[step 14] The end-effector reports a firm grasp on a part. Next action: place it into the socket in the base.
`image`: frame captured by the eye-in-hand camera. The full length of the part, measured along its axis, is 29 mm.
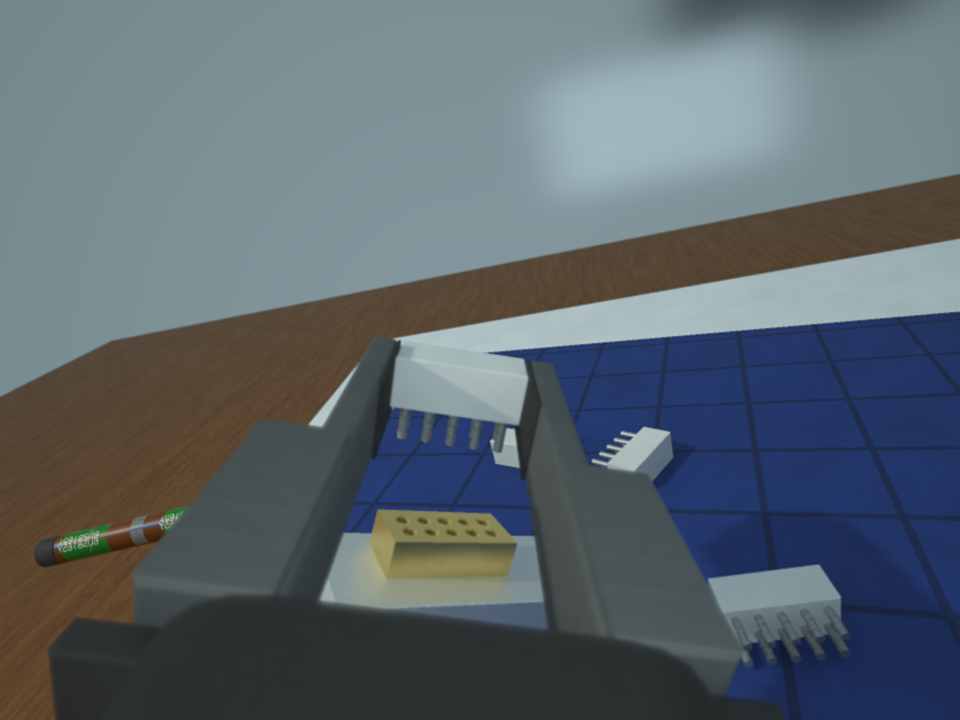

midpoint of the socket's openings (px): (447, 526)
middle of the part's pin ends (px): (450, 438)
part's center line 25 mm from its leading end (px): (461, 369)
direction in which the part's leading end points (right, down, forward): [-0.16, 0.93, 0.32]
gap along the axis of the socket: 32.9 mm
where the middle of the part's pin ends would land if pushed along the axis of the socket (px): (427, 527)
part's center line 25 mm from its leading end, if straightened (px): (468, 367)

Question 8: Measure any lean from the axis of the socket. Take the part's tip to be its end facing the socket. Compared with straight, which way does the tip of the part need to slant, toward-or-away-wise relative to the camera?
Toward the camera

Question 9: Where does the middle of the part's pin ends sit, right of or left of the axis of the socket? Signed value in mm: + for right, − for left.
-6.8

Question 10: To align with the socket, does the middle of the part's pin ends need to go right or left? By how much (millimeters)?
right, 6.8 mm

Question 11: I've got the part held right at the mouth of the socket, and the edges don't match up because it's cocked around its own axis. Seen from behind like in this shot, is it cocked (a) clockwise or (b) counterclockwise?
a

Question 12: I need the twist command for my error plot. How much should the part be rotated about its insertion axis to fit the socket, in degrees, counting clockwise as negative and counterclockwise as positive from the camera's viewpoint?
23°

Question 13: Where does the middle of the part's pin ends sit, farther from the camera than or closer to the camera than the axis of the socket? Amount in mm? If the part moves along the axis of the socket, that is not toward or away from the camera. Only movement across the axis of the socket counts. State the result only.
closer, 4.8 mm

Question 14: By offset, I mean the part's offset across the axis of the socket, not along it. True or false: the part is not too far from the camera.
True
